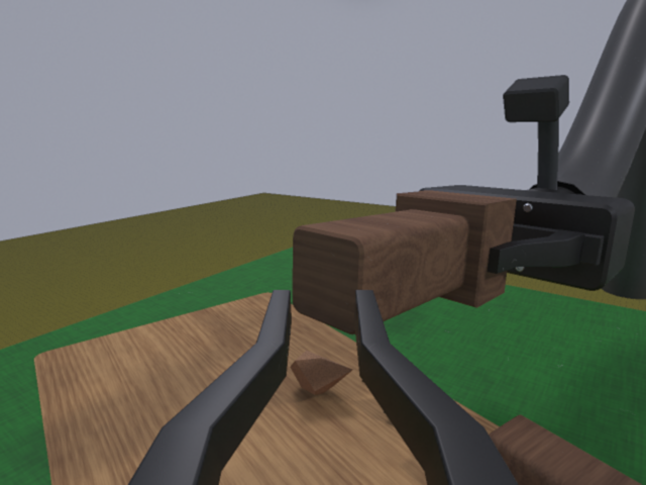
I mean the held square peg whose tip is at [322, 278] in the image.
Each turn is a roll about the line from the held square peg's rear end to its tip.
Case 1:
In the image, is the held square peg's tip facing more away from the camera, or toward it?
Toward
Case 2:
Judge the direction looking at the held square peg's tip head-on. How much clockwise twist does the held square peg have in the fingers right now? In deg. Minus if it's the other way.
0
